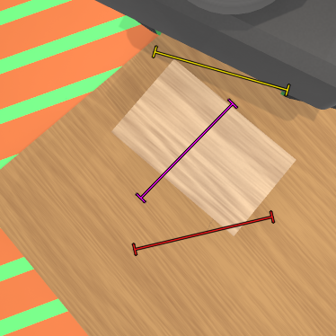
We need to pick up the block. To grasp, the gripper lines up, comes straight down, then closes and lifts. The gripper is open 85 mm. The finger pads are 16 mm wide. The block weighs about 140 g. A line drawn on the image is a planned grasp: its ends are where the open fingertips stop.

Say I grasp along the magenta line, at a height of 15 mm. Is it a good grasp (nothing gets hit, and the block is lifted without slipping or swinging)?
Yes.
